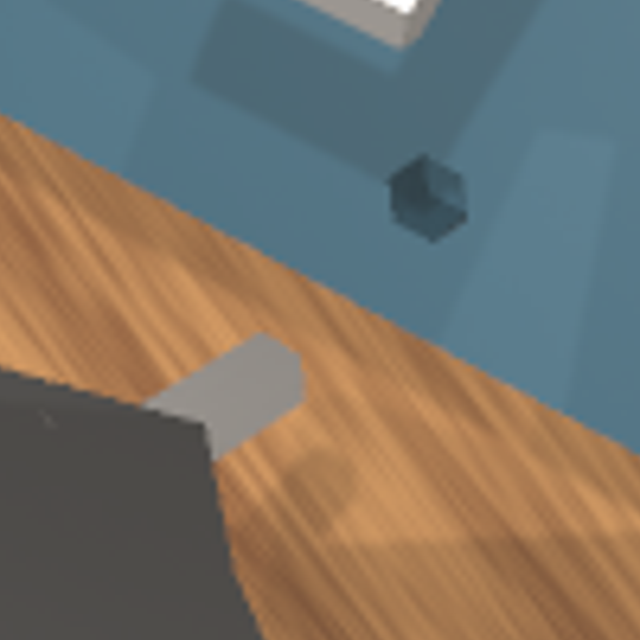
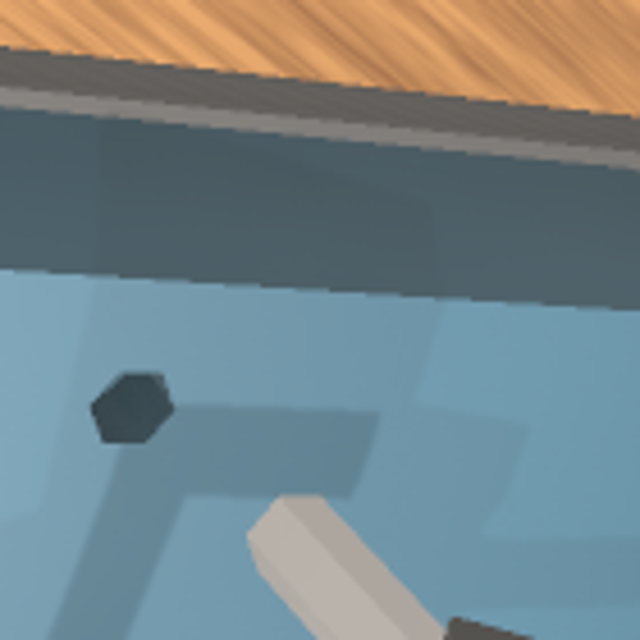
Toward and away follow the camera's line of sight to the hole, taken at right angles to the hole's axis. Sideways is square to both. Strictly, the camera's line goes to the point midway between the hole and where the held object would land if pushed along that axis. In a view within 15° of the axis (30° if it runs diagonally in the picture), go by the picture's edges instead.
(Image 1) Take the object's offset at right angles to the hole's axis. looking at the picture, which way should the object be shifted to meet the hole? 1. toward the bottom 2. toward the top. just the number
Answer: 2

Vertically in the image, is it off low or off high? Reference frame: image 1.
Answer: Low

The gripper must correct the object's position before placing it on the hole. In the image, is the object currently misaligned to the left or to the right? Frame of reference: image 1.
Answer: To the left

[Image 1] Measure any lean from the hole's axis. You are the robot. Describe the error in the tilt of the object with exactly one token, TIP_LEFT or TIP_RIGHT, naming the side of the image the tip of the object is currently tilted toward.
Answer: TIP_RIGHT

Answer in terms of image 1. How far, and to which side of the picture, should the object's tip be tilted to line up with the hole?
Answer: 6° to the left
